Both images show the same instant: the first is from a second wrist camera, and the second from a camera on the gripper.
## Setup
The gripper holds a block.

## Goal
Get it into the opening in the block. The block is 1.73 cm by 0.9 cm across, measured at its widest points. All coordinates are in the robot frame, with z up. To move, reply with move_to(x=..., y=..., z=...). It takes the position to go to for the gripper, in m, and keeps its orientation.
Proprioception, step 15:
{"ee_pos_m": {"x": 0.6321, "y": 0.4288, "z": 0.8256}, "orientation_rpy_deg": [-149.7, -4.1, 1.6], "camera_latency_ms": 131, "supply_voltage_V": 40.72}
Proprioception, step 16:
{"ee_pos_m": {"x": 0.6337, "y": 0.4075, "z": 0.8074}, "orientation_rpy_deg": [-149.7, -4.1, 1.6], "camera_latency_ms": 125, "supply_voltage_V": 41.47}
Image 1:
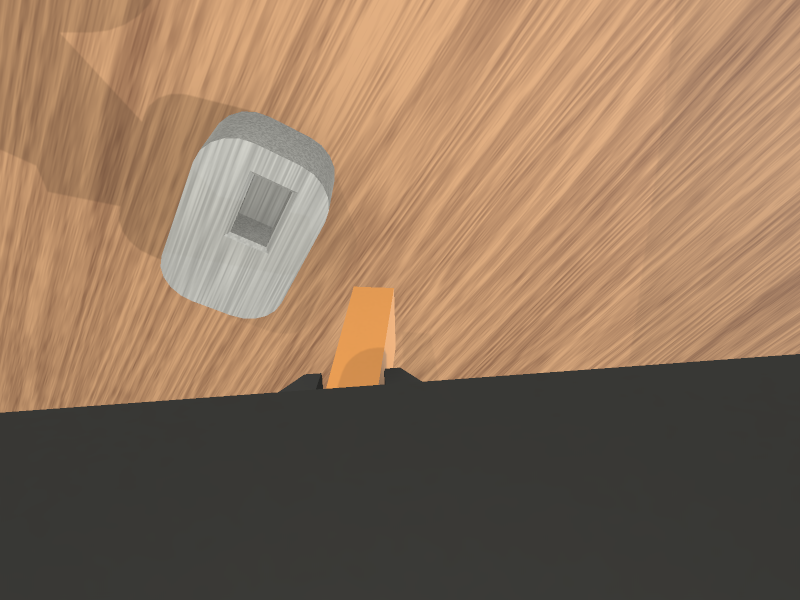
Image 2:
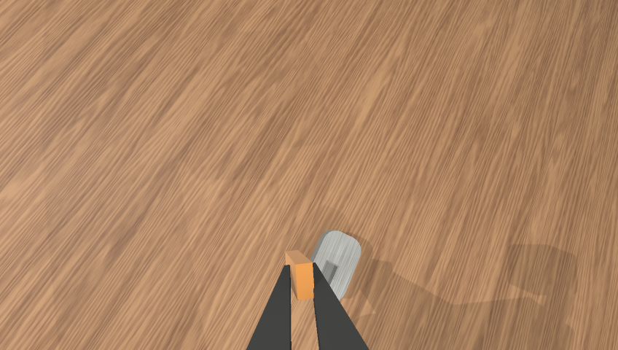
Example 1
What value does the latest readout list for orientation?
[-149.7, -4.1, 1.6]
